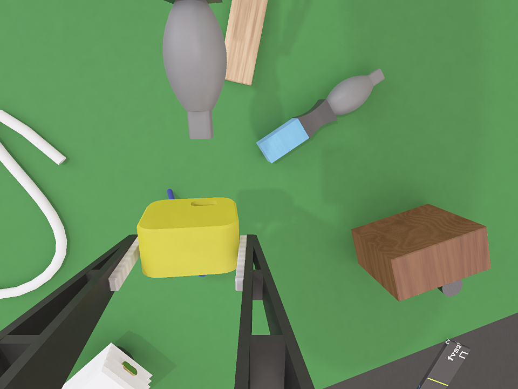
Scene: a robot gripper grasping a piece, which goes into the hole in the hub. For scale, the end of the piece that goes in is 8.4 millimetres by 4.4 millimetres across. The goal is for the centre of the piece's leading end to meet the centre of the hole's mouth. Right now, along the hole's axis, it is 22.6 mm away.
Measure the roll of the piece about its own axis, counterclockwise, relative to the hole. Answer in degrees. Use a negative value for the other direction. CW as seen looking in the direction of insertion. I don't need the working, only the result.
-21
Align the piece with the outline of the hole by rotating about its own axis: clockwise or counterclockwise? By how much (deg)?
21° counterclockwise
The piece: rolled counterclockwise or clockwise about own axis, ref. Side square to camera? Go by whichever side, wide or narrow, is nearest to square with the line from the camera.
clockwise
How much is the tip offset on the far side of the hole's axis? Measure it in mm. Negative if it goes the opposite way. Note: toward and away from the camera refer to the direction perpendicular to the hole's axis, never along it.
5.5
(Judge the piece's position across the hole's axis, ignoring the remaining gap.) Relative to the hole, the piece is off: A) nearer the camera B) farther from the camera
B
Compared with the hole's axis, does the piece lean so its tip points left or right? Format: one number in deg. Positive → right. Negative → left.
1
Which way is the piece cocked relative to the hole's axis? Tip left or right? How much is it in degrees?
1° right
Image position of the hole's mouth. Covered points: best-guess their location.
[203, 203]
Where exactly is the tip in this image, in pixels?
[201, 138]
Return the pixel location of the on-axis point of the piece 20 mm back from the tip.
[196, 78]
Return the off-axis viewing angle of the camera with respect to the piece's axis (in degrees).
81
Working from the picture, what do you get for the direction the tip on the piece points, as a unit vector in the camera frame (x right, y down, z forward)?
[0.03, 0.95, 0.32]
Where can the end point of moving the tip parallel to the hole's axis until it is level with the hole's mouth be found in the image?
[205, 198]
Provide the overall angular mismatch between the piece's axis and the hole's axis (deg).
1
